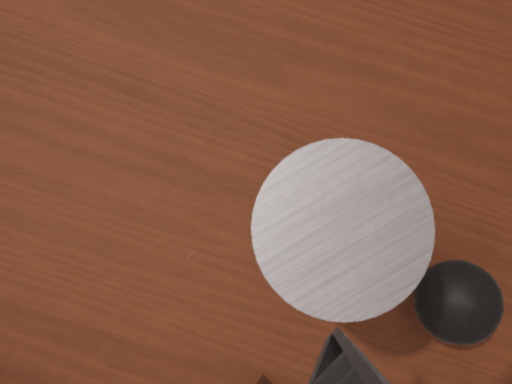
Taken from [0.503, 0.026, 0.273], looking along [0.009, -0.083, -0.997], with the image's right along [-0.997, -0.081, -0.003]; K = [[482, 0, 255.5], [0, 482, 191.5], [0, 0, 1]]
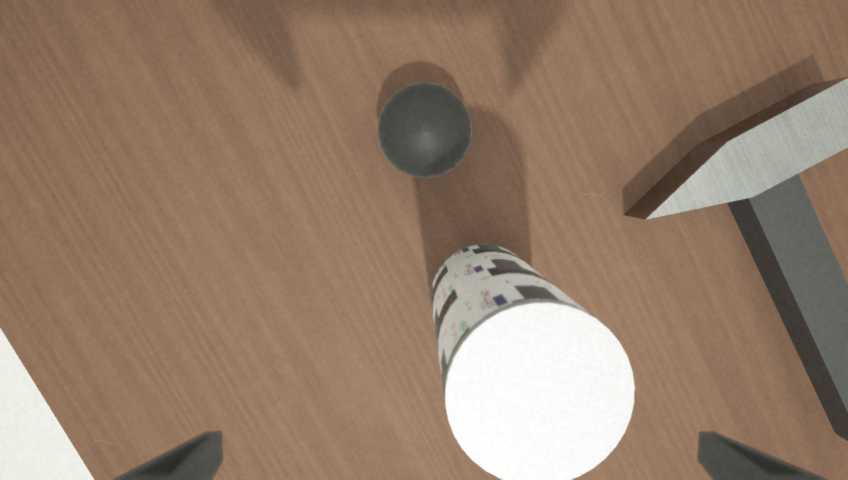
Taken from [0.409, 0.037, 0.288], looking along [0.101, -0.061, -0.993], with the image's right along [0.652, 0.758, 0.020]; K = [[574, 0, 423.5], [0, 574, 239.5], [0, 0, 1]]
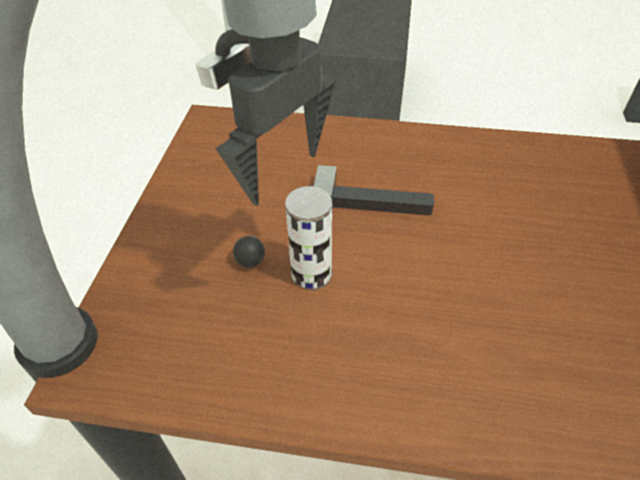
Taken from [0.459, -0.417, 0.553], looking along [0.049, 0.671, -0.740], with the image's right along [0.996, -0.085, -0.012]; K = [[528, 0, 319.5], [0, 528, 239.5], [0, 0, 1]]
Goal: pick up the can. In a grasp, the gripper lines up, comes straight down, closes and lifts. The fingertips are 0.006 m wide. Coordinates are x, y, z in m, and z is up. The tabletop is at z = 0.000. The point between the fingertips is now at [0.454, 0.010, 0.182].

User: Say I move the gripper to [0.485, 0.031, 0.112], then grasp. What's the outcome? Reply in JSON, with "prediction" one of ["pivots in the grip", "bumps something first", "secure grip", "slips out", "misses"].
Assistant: {"prediction": "secure grip"}
